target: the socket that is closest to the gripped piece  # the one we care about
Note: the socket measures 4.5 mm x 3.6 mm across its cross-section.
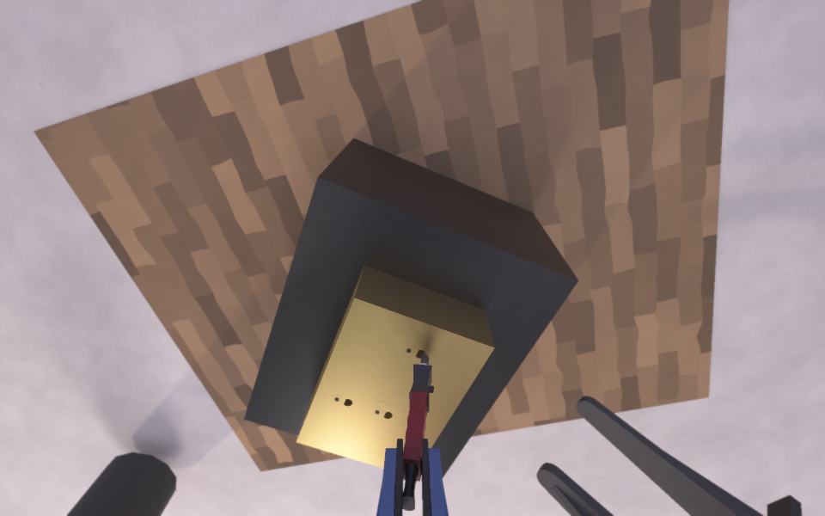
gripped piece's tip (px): (424, 357)
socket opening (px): (420, 354)
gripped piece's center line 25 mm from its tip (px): (418, 408)
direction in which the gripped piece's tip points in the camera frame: [0.11, -0.53, 0.84]
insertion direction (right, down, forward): [0.03, -0.45, 0.89]
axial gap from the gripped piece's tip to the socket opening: 0.15 cm
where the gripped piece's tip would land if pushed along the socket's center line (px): (424, 355)
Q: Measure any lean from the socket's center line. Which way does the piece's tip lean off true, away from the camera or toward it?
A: Toward
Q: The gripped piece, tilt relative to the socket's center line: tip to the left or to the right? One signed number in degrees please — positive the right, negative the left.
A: 4
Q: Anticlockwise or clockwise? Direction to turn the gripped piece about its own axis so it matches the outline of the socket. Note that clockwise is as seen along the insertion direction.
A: clockwise
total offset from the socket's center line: 0.19 cm
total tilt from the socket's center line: 7°
